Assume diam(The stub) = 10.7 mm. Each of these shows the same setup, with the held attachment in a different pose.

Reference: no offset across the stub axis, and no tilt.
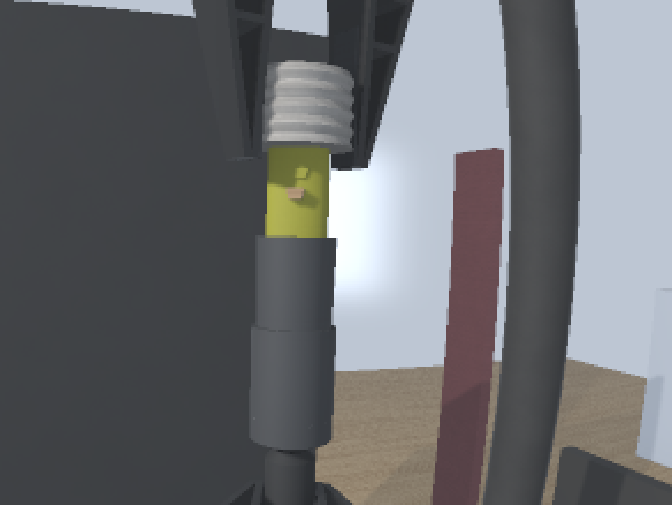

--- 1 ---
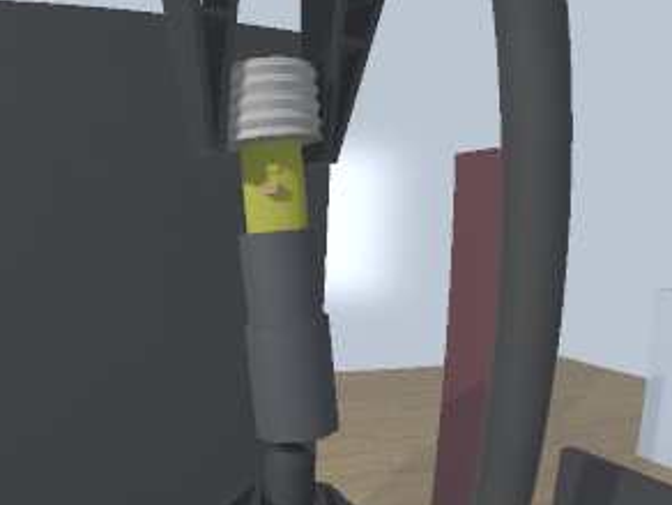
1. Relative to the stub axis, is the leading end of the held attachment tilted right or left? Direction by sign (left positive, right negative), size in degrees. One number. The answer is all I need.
-7

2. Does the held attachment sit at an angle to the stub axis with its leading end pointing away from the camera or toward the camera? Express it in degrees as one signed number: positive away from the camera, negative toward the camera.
0

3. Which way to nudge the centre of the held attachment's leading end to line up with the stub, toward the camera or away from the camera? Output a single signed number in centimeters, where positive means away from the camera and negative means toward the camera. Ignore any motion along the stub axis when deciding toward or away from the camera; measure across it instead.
-0.06

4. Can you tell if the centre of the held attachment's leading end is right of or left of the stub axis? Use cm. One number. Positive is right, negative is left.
+0.15

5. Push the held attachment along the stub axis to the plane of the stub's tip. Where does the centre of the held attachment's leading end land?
(297, 447)

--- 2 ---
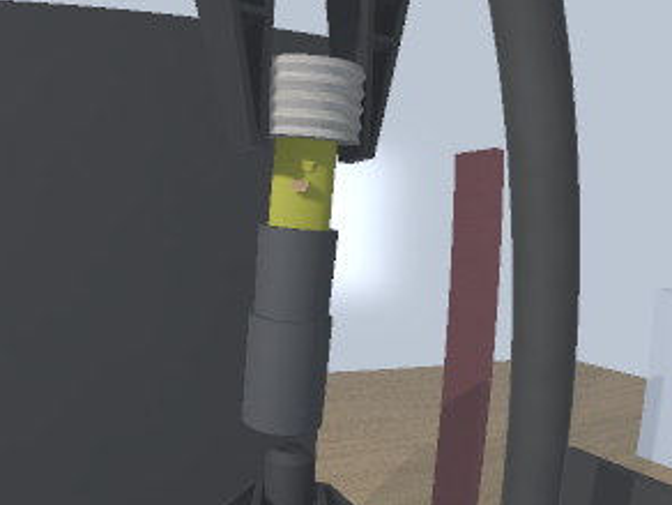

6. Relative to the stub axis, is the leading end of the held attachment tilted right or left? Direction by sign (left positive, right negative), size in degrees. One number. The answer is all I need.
+3

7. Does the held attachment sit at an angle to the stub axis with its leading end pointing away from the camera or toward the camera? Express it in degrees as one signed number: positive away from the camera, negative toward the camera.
+5

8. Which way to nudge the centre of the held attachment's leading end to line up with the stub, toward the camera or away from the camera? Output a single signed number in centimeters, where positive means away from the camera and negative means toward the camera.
-0.47

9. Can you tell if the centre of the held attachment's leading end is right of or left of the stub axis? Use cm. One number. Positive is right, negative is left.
-0.20

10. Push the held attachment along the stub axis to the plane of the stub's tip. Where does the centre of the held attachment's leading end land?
(281, 441)

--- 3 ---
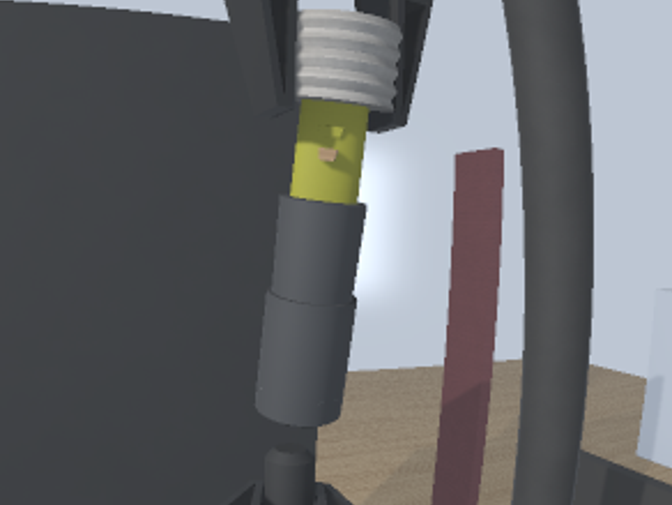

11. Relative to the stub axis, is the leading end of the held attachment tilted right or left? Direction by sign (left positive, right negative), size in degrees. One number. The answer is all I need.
+5

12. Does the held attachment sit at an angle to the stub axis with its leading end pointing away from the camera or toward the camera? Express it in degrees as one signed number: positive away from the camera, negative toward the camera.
+8

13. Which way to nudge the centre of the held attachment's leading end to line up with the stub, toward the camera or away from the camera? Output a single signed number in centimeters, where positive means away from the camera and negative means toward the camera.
+0.48

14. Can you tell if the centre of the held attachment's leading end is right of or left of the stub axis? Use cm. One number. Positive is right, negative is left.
+0.13

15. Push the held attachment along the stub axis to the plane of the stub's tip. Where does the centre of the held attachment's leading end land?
(296, 456)

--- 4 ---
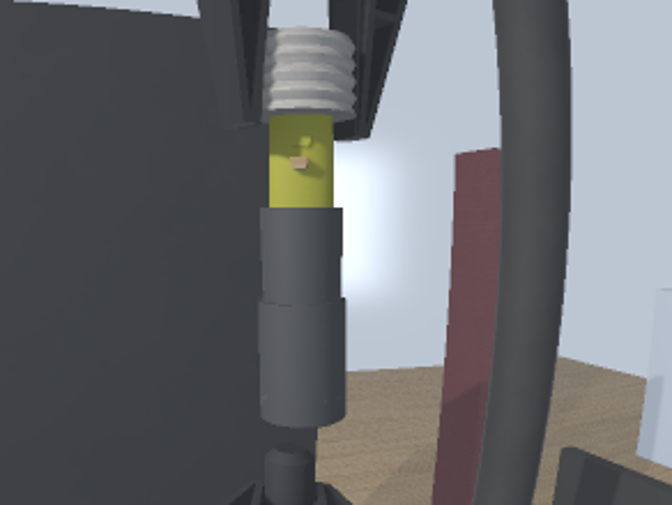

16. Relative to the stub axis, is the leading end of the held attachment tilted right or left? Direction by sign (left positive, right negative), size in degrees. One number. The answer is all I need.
-2

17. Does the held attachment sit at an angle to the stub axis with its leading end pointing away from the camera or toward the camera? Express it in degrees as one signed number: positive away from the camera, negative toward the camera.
+2

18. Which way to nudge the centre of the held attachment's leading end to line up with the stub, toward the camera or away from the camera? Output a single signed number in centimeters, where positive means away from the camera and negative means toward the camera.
+0.27

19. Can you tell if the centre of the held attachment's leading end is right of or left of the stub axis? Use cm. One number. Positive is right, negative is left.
+0.25

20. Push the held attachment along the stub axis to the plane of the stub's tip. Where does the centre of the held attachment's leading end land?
(302, 452)

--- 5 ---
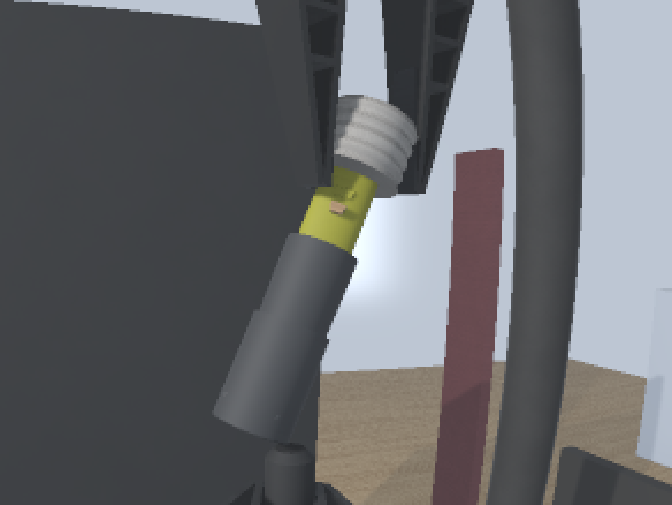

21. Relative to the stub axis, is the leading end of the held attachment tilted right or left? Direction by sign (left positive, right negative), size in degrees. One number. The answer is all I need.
+21

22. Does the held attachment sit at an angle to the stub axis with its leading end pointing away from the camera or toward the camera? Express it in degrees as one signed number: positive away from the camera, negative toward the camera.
-13

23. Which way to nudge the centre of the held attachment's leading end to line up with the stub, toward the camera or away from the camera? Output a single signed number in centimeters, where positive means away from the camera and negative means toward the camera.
-0.15

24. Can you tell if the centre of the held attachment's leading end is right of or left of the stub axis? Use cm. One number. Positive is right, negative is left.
-0.87

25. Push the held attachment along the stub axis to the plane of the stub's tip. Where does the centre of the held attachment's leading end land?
(249, 444)

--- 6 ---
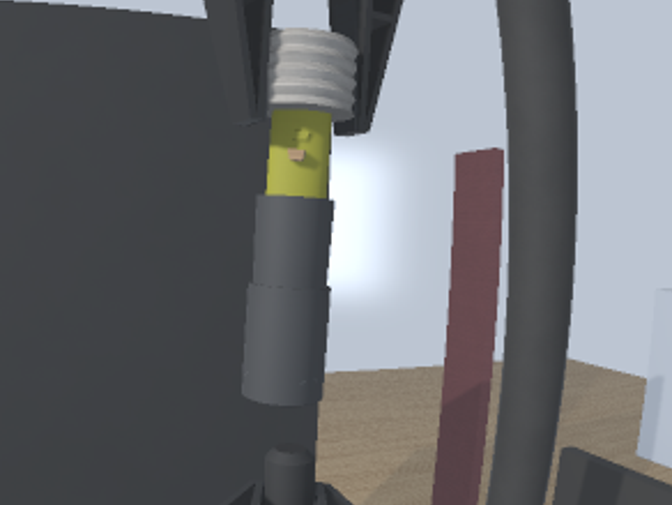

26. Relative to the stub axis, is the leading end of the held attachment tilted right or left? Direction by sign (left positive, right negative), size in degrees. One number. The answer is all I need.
+2

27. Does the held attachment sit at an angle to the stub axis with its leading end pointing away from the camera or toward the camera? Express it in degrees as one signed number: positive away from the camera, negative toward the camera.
0

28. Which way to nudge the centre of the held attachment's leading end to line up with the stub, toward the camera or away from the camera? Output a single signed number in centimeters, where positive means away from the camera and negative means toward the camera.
-0.40

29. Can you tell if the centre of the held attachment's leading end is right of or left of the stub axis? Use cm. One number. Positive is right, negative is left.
-0.21

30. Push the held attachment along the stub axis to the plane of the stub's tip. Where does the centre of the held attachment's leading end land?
(281, 441)

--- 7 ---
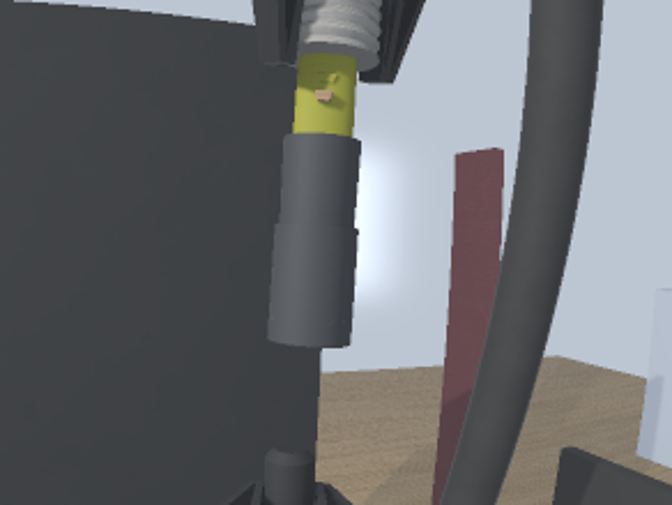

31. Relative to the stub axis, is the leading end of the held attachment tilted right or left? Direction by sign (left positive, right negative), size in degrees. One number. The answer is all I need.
+2

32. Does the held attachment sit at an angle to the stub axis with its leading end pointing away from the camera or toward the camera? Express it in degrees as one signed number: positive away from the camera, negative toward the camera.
-2

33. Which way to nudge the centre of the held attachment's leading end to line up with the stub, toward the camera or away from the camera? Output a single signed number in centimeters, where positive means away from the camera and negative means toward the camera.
-0.20

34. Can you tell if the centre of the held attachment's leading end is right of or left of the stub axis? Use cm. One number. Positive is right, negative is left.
+0.32

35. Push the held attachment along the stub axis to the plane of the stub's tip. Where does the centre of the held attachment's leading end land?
(305, 445)
